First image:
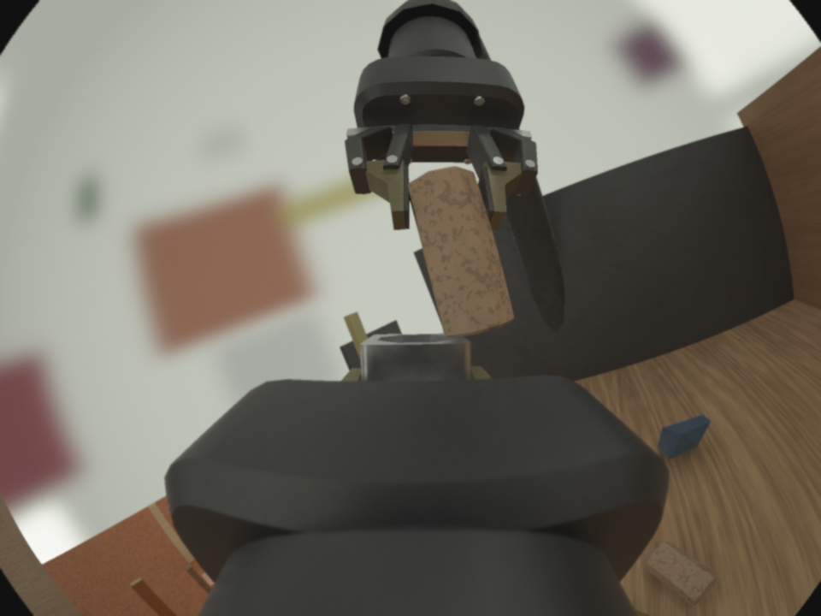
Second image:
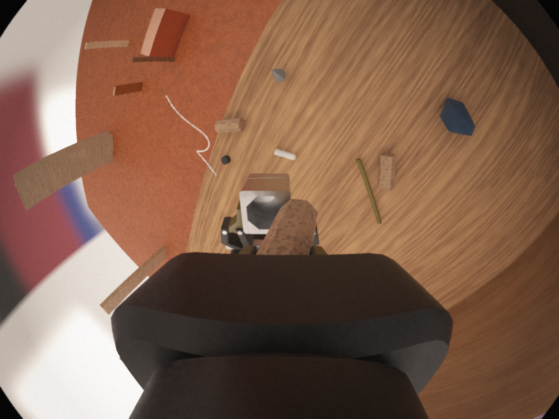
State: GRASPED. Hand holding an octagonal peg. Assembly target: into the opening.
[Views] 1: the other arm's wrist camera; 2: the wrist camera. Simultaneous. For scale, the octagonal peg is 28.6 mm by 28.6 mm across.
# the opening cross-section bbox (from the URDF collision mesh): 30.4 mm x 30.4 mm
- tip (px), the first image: (478, 328)
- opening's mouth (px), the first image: (415, 338)
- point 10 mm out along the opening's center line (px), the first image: (415, 313)
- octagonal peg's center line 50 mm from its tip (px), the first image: (448, 213)
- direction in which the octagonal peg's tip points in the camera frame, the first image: [0.24, 0.97, 0.02]
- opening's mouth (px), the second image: (265, 213)
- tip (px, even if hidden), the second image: (298, 215)
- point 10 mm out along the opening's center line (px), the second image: (264, 220)
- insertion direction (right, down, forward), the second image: [0.01, -0.49, 0.87]
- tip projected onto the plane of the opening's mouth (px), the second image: (298, 213)
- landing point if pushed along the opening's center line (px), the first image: (478, 336)
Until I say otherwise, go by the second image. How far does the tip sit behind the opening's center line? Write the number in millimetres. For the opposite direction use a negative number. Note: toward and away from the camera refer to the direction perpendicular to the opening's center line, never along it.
-1.1
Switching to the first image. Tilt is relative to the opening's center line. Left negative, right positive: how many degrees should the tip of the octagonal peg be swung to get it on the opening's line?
-13°
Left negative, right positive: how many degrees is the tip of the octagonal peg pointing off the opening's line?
13°
